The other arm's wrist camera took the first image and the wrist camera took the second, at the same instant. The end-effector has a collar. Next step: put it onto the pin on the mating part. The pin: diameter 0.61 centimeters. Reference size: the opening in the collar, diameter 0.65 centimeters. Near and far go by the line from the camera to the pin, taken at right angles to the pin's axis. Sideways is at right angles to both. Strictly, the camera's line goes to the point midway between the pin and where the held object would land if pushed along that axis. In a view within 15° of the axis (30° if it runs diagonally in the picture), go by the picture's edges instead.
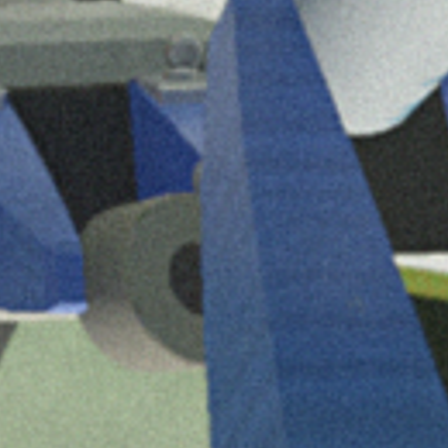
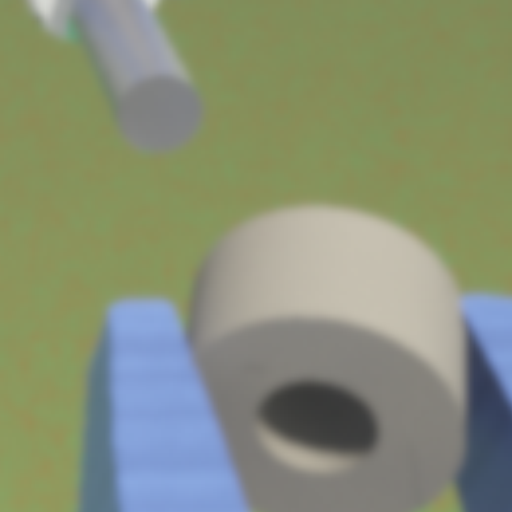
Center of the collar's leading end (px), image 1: (199, 278)
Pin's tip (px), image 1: (231, 187)
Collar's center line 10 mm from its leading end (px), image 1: (143, 288)
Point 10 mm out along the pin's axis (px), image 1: (200, 226)
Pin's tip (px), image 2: (159, 113)
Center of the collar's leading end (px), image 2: (325, 310)
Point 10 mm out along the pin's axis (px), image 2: (189, 174)
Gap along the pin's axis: 27 mm
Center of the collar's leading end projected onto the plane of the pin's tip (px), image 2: (220, 123)
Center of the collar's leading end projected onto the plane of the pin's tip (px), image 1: (285, 180)
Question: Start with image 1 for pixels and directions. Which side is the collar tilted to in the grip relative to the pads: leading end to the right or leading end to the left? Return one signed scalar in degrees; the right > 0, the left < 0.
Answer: 22
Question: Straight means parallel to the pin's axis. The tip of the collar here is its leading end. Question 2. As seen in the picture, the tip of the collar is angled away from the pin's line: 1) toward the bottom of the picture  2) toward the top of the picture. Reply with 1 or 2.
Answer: 1
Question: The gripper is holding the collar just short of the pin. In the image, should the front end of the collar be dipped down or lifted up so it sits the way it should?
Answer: up
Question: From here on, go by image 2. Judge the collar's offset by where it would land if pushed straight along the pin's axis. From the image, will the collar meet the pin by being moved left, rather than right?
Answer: Yes
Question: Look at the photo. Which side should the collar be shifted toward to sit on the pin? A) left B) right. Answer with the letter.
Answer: A
